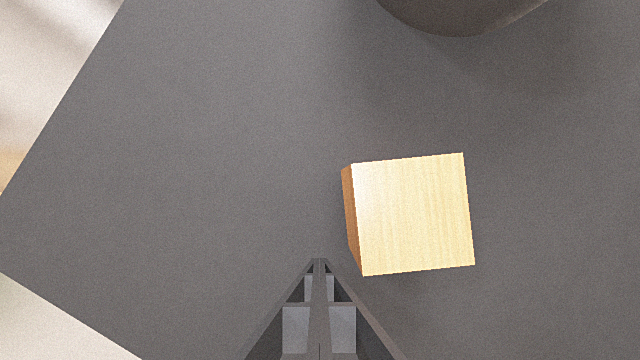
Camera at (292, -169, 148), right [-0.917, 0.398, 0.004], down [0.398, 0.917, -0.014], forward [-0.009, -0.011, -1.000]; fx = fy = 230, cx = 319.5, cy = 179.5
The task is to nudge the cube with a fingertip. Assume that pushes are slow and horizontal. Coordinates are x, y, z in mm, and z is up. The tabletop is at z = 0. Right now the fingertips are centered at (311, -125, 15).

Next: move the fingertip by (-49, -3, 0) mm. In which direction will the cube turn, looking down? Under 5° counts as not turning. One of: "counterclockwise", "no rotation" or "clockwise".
counterclockwise

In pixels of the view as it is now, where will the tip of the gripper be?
(394, 226)

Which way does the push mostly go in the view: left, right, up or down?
right

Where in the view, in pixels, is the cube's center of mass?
(394, 208)

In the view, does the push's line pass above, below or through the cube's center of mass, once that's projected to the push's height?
Below it
